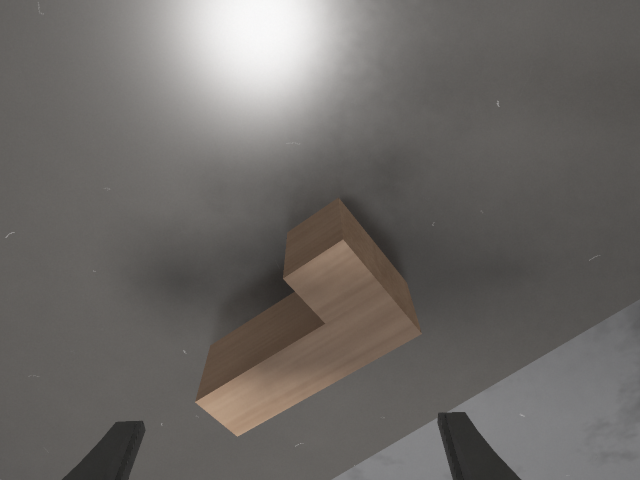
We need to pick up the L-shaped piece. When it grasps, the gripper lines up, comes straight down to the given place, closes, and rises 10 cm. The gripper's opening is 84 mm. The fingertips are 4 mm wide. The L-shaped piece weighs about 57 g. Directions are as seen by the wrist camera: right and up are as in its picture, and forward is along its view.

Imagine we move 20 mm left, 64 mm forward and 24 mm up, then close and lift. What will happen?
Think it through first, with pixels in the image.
Open fingertips: (151, 310) and (353, 305)
Their height above the table: 8 mm
Way in: a finger hits the L-shaped piece at (362, 343).
Answer: A finger hits the L-shaped piece on the way in.

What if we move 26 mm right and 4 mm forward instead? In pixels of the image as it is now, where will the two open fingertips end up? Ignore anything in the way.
(236, 420) and (521, 412)

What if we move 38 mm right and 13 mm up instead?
(277, 378) and (569, 370)
